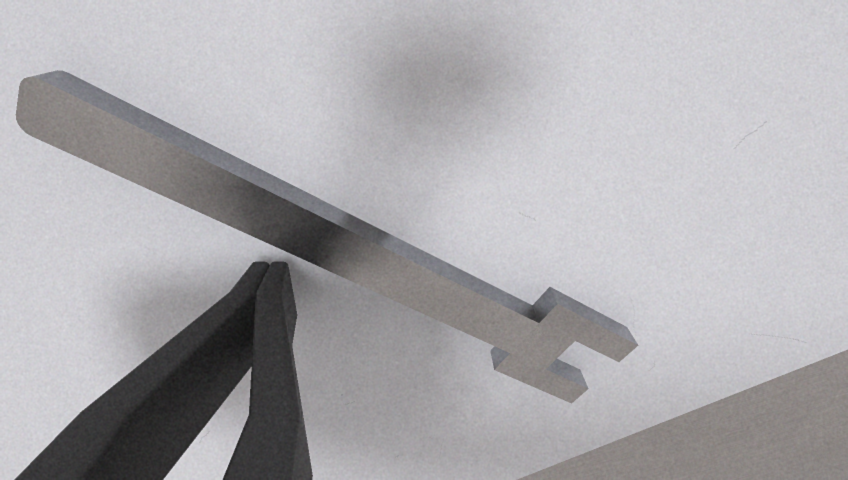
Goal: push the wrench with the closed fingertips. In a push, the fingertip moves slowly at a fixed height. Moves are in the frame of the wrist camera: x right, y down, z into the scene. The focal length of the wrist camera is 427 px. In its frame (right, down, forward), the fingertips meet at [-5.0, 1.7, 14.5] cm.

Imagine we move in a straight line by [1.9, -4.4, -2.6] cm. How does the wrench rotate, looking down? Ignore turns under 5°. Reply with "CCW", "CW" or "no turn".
CW

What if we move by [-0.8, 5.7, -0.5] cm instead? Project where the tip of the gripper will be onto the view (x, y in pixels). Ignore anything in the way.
[246, 467]
